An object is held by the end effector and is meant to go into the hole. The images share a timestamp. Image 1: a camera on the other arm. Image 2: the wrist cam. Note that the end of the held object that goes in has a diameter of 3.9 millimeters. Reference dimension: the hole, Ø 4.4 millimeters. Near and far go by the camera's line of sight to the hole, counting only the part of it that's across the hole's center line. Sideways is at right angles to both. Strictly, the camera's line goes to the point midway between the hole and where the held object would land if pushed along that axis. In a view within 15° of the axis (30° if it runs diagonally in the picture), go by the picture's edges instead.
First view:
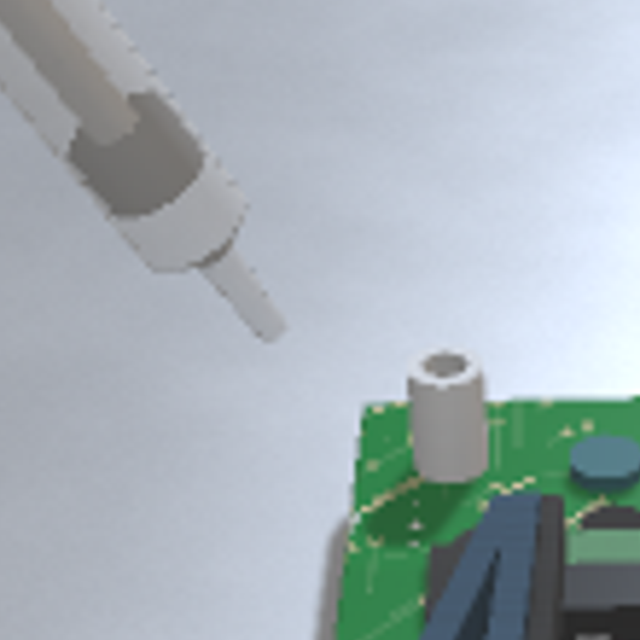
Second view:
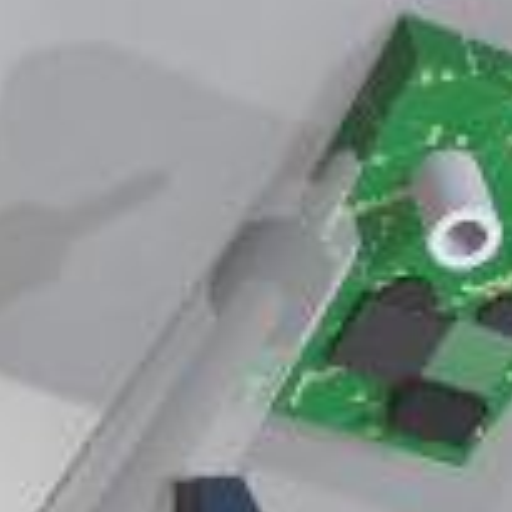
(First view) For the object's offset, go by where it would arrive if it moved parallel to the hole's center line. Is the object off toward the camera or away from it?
away

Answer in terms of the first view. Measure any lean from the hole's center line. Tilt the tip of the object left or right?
Left

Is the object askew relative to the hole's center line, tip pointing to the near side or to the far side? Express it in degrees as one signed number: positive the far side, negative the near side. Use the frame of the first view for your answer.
6.1
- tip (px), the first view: [274, 331]
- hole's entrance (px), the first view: [444, 365]
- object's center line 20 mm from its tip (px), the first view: [152, 174]
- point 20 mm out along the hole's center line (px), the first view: [430, 175]
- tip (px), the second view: [345, 164]
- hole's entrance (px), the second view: [465, 238]
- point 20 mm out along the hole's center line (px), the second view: [505, 357]
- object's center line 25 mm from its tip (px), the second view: [261, 297]
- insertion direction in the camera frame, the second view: [-0.04, -0.68, 0.73]
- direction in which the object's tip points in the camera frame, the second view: [0.40, -0.61, 0.68]
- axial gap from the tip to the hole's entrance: 2 mm
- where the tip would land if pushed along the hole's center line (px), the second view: [343, 156]
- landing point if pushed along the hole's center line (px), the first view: [276, 345]

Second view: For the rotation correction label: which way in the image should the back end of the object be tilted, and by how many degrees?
Right, 23.4°

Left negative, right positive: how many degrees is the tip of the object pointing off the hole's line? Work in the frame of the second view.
23.4°
